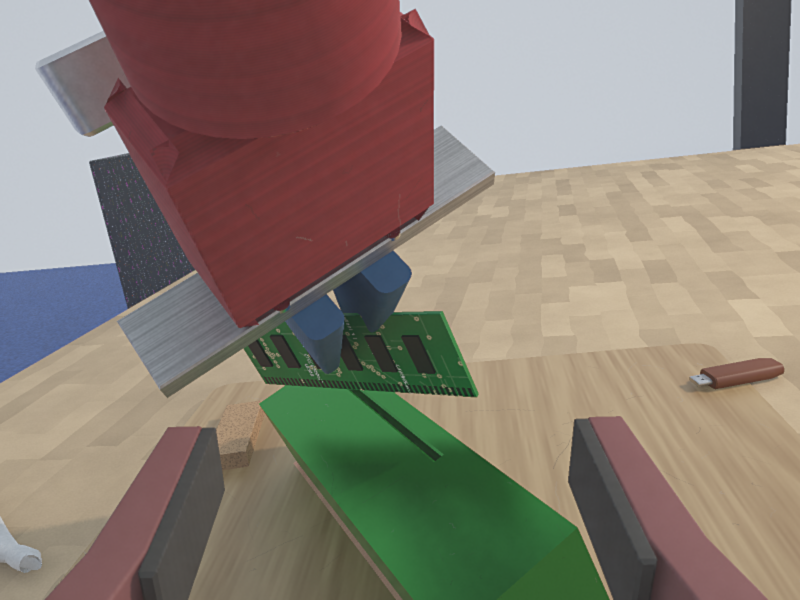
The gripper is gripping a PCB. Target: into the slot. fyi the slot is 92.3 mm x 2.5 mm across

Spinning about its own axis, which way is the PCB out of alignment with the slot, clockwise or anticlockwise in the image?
It's out anticlockwise.
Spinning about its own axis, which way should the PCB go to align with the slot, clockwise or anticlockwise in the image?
It should go clockwise.
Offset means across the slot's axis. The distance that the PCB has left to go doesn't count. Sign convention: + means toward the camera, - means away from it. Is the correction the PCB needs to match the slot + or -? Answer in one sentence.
The correction is -.
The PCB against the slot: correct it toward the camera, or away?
away
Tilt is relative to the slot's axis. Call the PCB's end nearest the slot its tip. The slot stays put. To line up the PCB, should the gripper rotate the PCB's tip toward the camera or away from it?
Rotate the tip 4° toward the camera.
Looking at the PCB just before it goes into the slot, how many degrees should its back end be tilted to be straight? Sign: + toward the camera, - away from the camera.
-4°
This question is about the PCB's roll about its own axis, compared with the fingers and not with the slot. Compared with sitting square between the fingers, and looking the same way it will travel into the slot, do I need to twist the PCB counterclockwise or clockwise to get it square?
clockwise
